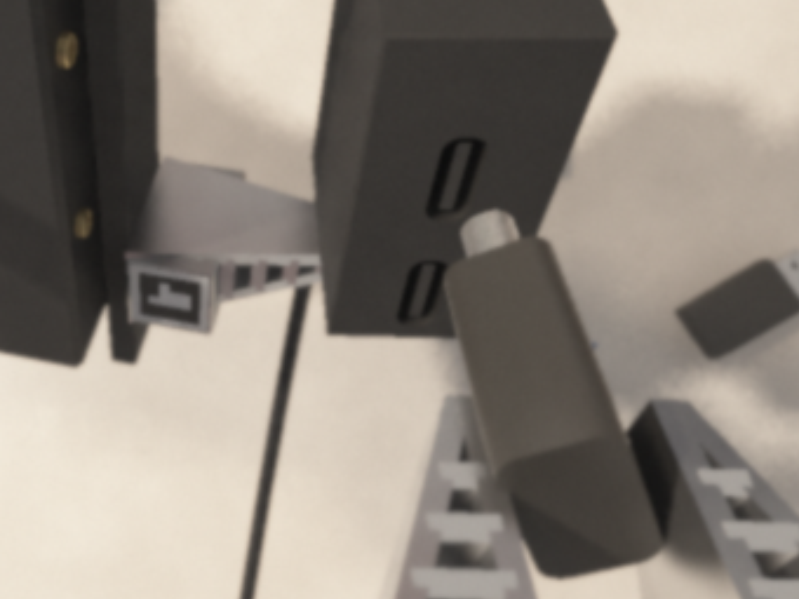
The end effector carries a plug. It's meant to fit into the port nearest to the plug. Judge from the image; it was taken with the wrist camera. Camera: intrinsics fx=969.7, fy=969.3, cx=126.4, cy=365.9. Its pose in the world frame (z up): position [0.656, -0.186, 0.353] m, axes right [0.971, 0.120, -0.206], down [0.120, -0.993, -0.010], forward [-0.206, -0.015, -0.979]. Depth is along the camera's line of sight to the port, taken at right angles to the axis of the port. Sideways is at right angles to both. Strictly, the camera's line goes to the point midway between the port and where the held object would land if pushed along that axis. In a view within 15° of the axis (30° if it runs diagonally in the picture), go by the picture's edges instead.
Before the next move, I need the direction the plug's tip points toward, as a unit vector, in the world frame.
[-0.15, 0.68, -0.72]

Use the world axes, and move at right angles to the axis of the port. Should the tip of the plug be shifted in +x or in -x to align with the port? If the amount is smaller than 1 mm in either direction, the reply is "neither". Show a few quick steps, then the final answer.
Move right ≈ -3.0 mm, along [0.93, 0.32, 0.17]
Move away from the camera ≈ 6.6 mm, along [0.33, -0.54, -0.77]
x: -3.0 × 0.93 + 6.6 × 0.33 = -0.6 mm
Answer: neither

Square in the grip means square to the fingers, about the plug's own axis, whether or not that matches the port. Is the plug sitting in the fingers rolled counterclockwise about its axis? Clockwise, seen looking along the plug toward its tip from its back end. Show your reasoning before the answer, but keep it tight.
Across its tip, its midline runs from (474, 268) to (524, 250)
Square in the fingers, that would run from (473, 258) to (524, 259)
So it's rolled about 28° counterclockwise
Answer: Yes

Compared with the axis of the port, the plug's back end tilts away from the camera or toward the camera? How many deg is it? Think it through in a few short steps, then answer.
If it were straight, the plug would be seen about 47° from end-on
It's seen about 39° from end-on
Its back end leans 47 - 39 = 8° toward the camera, so its tip points away from the camera
Answer: Toward, 8 deg

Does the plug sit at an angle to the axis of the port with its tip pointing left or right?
Left

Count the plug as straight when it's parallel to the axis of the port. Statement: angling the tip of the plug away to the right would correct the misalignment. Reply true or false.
true

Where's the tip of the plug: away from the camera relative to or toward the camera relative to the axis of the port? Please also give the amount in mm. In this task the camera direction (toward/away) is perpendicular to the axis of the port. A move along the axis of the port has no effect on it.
Toward, 6.6 mm

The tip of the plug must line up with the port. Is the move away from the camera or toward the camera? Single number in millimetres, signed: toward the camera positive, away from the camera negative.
-6.6

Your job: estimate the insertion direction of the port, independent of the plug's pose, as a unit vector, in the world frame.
[-0.16, 0.78, -0.61]

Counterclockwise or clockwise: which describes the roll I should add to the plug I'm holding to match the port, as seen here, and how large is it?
Clockwise, 28°.

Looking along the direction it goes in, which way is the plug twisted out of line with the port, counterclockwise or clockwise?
It's twisted 28° counterclockwise out of line.

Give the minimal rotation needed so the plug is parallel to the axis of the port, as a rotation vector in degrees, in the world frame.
[8, 1, 0]

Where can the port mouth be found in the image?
(455, 181)

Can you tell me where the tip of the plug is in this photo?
(498, 259)

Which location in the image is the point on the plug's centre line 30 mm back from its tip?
(558, 443)

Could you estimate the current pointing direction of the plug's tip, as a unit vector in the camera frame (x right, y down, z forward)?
[0.08, -0.68, 0.73]

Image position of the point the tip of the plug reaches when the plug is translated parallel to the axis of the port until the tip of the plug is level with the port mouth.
(470, 140)

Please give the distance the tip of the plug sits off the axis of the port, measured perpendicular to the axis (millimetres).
7.2 mm
